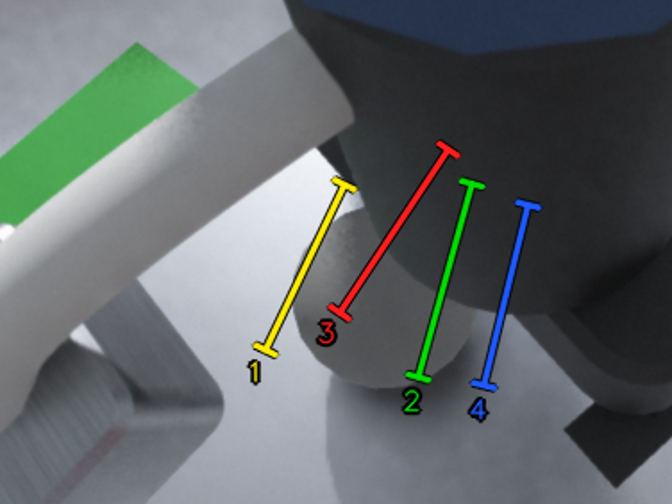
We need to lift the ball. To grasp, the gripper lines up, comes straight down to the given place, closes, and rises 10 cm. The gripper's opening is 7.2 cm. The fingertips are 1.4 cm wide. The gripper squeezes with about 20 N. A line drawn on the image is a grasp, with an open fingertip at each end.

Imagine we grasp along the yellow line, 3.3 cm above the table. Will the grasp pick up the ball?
No.
